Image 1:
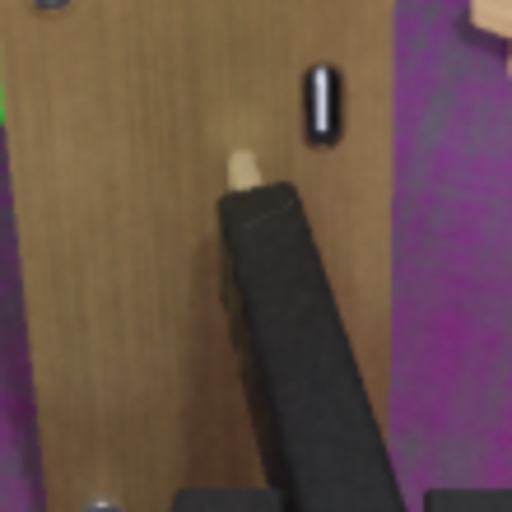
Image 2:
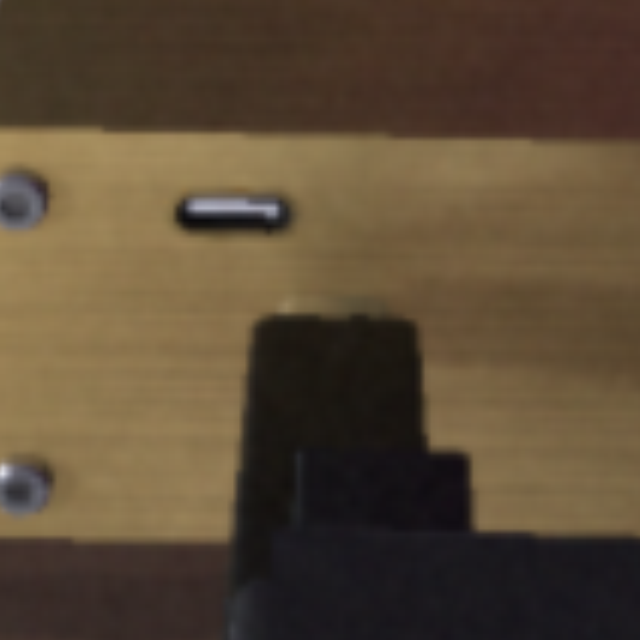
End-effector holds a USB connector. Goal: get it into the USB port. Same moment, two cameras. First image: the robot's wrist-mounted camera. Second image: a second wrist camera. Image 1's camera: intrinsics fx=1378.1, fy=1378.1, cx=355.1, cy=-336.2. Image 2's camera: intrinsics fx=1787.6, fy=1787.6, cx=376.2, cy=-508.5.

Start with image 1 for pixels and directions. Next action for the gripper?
Swing the USB connector's tail end 8° left, pivoting on its tip. Shift the USB connector 8.6 mm right and 7.2 mm to the near side. Then slide it straight in.
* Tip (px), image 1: [241, 183]
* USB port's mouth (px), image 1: [322, 107]
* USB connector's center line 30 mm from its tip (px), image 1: [319, 452]
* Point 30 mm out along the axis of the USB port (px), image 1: [367, 367]
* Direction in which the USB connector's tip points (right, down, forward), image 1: [-0.27, -0.35, 0.90]
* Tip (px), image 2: [334, 310]
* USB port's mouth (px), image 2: [233, 214]
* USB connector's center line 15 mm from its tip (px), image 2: [333, 428]
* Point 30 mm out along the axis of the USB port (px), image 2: [198, 524]
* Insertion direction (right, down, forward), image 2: [-0.01, -0.22, 0.98]
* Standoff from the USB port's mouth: 0.3 mm
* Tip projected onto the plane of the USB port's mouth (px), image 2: [334, 307]
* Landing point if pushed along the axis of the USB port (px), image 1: [241, 181]
